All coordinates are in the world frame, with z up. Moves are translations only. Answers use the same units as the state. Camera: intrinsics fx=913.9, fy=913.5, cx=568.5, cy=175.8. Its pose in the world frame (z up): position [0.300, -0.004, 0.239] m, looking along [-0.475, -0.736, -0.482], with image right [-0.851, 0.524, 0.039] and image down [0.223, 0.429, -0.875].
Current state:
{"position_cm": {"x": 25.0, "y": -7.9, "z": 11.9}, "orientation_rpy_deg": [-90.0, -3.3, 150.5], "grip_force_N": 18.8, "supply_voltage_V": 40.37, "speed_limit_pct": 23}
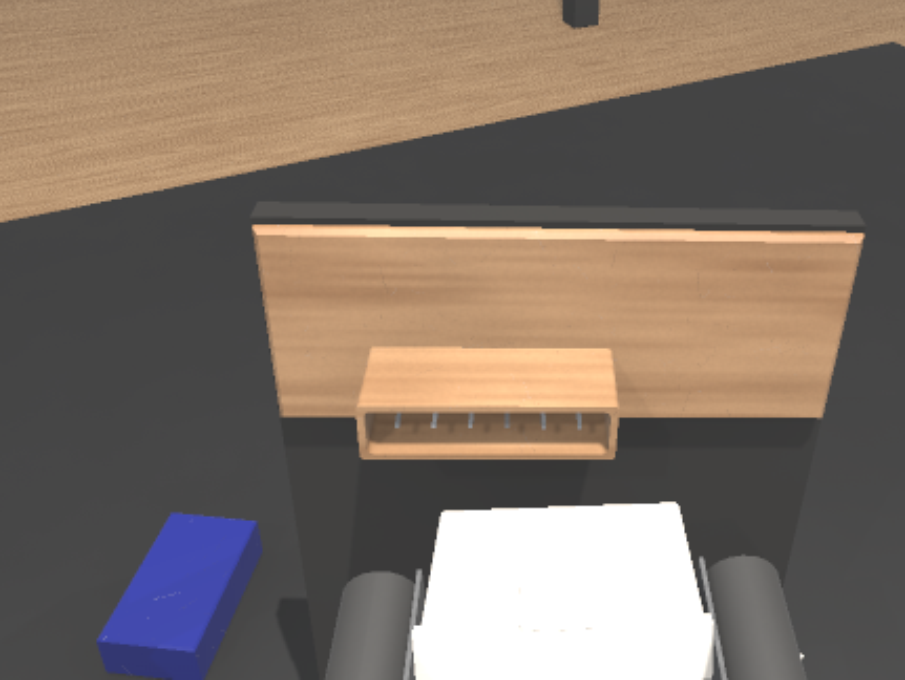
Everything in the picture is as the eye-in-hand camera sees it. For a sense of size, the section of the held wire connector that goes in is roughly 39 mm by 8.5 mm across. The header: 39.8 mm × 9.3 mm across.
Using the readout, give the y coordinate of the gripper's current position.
-7.9 cm

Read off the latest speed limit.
23%

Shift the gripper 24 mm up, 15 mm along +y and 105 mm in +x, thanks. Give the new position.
{"x": 35.5, "y": -6.4, "z": 14.3}

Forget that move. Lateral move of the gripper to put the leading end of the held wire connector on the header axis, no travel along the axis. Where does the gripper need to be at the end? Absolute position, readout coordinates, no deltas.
{"x": 26.1, "y": -8.5, "z": 13.3}
